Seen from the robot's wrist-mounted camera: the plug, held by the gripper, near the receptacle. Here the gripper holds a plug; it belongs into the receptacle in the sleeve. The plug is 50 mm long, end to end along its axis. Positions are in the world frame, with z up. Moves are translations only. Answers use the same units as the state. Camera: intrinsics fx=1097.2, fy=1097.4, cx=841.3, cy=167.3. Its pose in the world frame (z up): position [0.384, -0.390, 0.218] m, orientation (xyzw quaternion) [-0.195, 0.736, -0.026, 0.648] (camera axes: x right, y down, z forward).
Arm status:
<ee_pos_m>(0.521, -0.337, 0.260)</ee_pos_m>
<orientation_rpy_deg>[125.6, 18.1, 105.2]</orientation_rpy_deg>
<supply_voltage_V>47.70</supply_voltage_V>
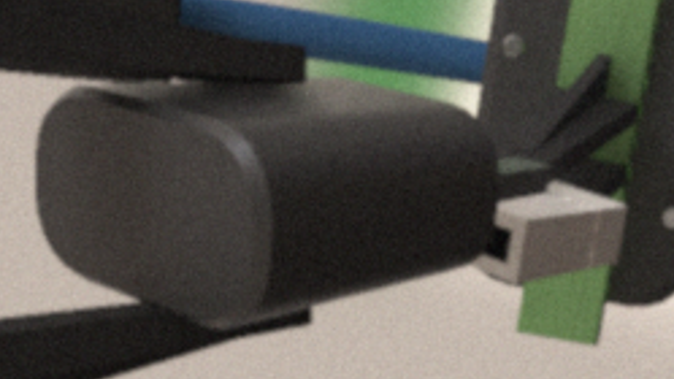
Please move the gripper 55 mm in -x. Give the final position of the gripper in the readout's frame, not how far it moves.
(0.466, -0.337, 0.260)
